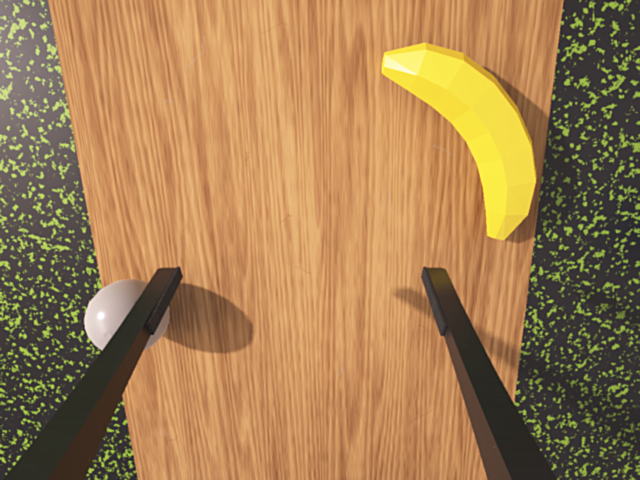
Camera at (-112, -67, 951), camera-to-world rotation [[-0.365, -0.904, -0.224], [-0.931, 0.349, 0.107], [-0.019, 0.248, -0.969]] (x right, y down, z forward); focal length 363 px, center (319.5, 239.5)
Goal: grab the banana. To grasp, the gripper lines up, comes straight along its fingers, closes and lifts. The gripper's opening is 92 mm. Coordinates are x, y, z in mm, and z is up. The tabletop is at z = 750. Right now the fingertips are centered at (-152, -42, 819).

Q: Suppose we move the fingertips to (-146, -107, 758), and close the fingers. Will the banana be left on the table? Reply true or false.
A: true

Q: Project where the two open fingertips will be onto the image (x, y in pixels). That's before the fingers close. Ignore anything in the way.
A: (332, 180) and (508, 180)

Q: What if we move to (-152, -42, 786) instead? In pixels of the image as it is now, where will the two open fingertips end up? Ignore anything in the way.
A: (209, 248) and (403, 248)

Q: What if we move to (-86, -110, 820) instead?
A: (279, 19) and (567, 15)
